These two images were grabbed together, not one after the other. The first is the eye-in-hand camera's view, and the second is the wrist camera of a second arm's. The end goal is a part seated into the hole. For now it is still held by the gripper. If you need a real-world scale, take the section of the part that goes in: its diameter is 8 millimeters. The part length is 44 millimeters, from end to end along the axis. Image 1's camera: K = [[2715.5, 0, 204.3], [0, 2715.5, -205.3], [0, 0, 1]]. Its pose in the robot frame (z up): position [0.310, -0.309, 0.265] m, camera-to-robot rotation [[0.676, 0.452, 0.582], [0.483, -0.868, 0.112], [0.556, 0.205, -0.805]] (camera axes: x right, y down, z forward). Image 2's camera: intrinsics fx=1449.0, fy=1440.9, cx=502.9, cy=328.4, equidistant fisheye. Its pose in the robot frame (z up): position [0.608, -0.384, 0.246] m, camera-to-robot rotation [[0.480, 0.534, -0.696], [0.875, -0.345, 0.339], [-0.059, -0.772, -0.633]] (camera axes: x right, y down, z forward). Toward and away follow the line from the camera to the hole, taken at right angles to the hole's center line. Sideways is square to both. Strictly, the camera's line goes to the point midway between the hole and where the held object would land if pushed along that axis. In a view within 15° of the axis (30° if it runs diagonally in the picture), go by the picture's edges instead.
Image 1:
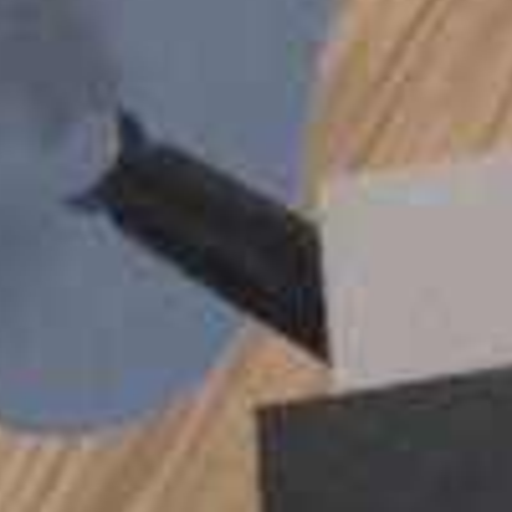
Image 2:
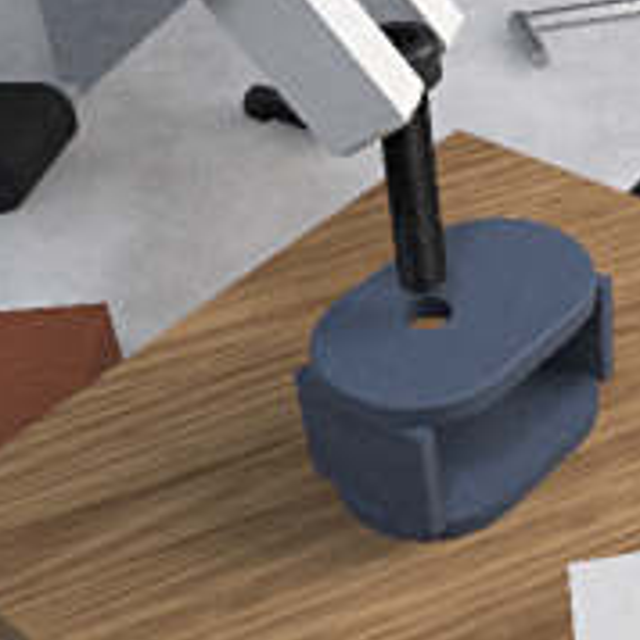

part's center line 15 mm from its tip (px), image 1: x=265, y=259
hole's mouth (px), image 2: x=427, y=313
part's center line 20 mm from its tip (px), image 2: x=411, y=176
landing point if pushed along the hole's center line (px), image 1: x=101, y=161
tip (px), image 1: x=148, y=190
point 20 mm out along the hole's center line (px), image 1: x=252, y=251
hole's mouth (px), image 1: x=101, y=161
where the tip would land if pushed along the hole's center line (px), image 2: x=427, y=313
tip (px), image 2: x=423, y=280
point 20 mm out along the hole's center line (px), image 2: x=415, y=212
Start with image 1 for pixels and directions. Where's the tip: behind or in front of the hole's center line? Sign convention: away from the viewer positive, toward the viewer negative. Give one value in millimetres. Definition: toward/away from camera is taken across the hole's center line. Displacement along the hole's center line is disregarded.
0.0
